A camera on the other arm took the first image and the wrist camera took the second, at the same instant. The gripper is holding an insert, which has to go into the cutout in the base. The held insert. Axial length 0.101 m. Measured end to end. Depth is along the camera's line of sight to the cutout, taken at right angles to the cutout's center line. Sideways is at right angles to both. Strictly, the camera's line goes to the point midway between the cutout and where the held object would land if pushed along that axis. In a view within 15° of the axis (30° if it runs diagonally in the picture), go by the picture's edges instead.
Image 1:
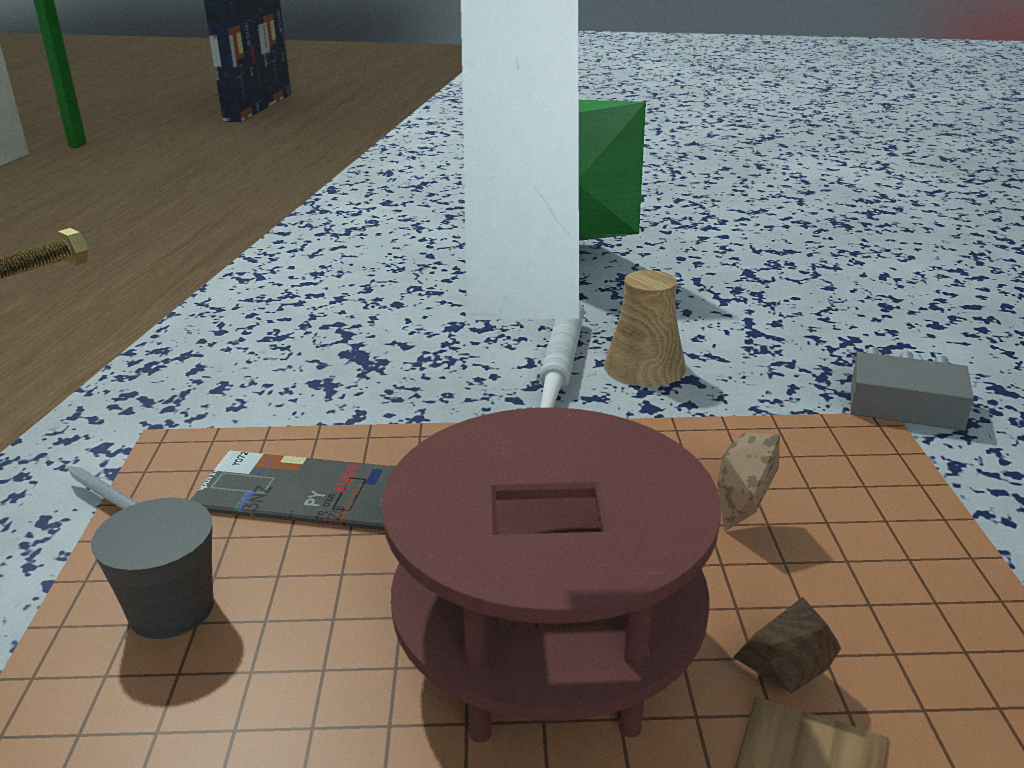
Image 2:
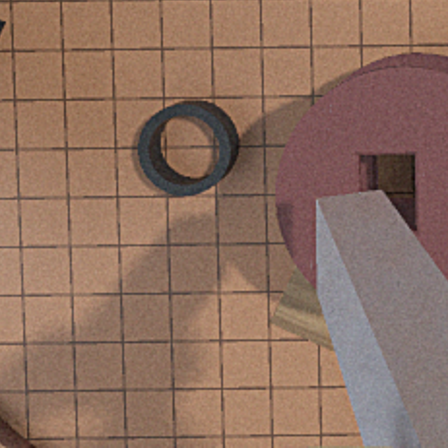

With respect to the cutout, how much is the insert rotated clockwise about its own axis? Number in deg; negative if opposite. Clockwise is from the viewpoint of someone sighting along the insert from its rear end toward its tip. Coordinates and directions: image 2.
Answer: 1

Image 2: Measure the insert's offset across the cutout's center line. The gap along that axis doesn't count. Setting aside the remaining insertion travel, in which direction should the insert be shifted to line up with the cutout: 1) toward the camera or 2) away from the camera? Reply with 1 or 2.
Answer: 2

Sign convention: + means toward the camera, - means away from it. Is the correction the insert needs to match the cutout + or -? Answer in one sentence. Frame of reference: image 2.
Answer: The correction is -.
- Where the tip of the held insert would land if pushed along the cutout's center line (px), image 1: (523, 509)
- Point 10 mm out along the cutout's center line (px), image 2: (381, 207)
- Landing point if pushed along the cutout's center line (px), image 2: (384, 175)
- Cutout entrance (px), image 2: (387, 194)
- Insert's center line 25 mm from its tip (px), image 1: (520, 185)
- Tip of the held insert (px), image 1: (522, 317)

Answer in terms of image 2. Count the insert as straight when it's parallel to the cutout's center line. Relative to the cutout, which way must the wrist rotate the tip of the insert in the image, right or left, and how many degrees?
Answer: Right, 20 degrees

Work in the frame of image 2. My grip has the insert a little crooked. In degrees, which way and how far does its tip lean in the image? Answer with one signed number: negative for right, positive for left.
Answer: 20°
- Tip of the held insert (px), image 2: (349, 240)
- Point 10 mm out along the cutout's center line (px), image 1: (548, 469)
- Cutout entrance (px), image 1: (548, 507)

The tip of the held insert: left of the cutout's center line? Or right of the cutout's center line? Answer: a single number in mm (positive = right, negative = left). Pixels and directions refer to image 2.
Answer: -3
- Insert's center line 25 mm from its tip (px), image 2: (373, 290)
